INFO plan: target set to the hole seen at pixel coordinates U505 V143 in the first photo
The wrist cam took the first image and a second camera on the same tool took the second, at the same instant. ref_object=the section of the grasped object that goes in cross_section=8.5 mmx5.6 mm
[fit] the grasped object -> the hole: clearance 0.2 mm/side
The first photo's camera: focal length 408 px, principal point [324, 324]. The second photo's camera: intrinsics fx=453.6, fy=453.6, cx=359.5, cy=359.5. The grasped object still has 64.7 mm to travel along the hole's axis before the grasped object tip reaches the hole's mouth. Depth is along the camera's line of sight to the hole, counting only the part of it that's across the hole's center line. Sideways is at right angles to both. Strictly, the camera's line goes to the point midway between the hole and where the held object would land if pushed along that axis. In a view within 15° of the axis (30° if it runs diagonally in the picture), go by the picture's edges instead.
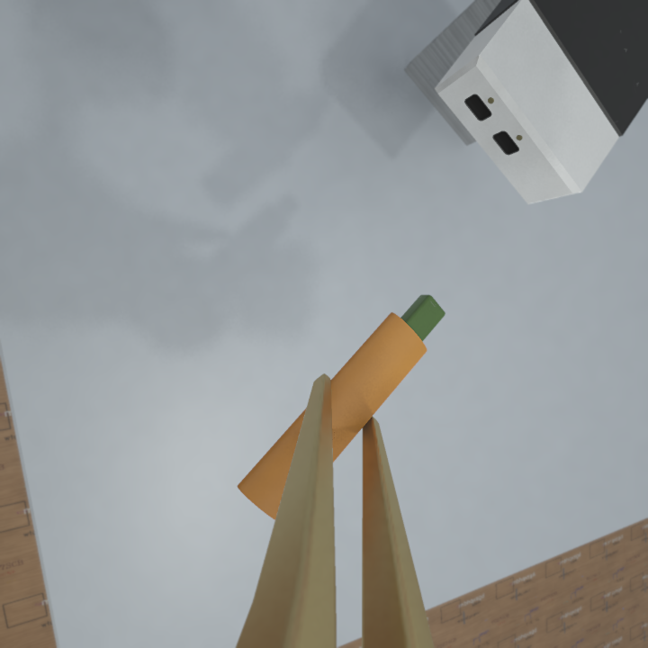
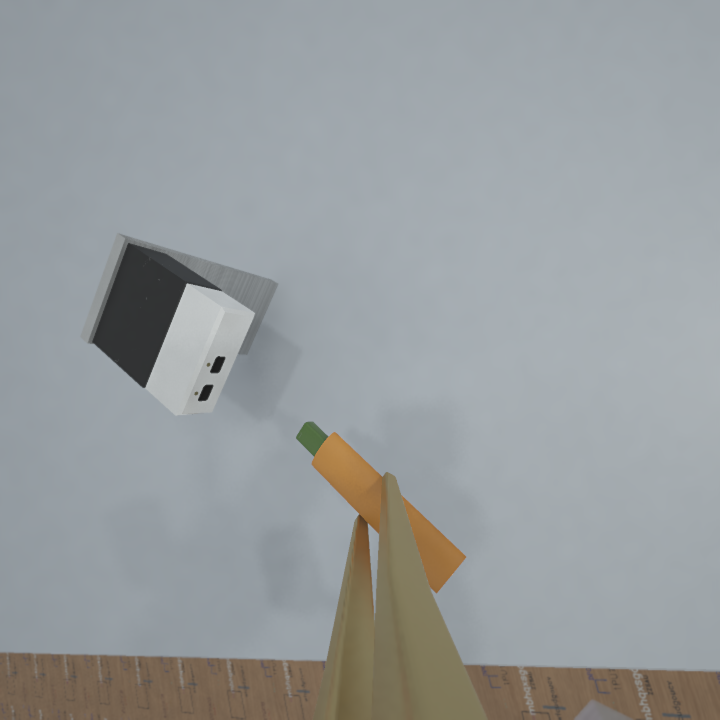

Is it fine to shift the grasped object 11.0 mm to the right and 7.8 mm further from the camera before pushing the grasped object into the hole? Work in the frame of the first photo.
Not yet. That move goes the wrong way. Swing the grasped object's back end 5° to the right and 4° further from the camera, pivoting on its tip. Shift the grasped object 11.0 mm to the left and 7.8 mm further from the camera. Then push it straight in.
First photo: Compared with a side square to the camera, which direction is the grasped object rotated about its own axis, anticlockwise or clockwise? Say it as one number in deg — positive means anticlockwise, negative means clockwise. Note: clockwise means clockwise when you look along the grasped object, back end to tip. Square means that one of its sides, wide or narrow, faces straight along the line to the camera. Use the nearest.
-28
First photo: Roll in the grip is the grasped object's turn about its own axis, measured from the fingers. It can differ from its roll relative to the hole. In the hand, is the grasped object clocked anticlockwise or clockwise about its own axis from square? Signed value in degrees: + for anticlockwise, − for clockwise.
0
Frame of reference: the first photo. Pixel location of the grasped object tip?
[433, 304]
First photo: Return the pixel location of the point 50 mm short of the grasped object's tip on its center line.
[321, 433]
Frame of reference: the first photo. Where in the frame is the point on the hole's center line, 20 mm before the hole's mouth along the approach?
[474, 186]
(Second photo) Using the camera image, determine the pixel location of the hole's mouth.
[217, 364]
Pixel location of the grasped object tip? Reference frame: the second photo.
[304, 429]
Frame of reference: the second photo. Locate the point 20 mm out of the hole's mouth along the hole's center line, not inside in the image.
[245, 385]
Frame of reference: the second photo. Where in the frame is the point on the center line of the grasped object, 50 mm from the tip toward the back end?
[397, 521]
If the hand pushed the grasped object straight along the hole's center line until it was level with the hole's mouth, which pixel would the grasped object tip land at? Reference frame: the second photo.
[203, 352]
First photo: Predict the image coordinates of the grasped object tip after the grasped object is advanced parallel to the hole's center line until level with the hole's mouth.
[545, 145]
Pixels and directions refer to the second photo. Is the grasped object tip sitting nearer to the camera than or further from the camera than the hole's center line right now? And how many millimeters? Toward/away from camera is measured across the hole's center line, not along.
Nearer, 13.5 mm
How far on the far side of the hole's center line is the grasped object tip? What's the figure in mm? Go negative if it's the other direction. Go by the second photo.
-13.5
